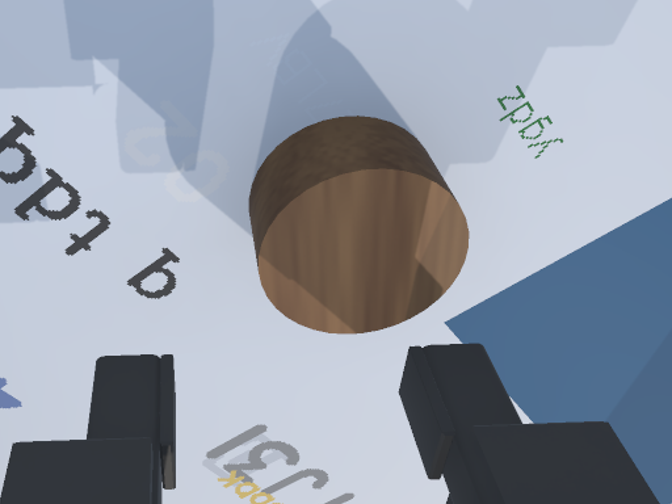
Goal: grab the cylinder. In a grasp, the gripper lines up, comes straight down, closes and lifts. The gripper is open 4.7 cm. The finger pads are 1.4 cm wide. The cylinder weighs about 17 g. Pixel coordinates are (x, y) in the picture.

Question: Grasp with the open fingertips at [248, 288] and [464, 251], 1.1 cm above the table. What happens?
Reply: It's held firmly, and lifts cleanly.
